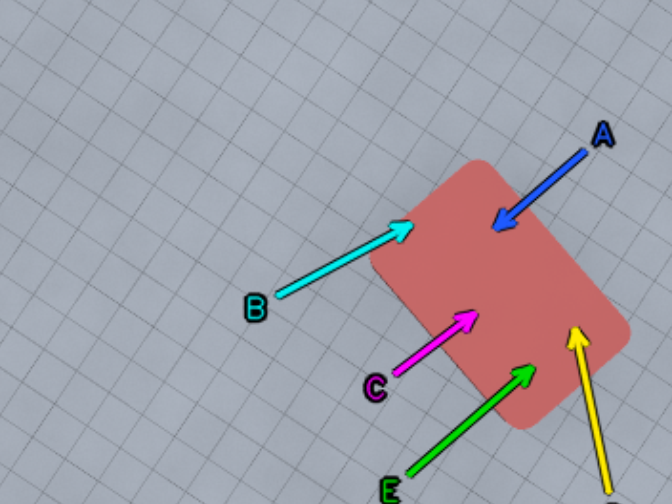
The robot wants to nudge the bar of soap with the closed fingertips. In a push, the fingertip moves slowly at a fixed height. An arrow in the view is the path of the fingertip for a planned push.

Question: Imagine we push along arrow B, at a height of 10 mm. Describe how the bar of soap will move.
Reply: It slides, and turns clockwise by about 15° (seen from above).
